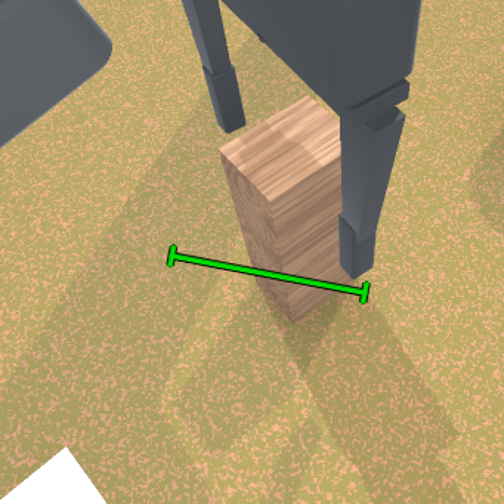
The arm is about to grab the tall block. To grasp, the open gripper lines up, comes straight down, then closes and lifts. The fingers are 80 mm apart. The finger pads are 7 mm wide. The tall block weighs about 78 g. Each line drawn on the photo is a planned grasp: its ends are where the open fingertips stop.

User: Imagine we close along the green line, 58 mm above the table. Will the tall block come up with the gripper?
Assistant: No.
